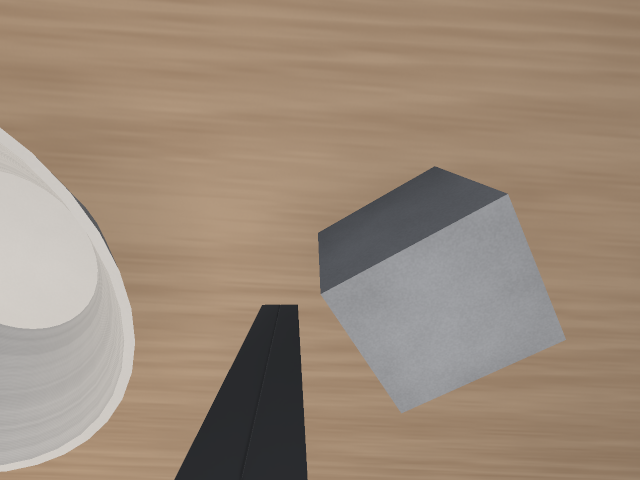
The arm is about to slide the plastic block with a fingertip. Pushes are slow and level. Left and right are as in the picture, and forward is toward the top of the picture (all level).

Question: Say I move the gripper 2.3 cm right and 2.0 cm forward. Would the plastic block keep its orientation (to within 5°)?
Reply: No
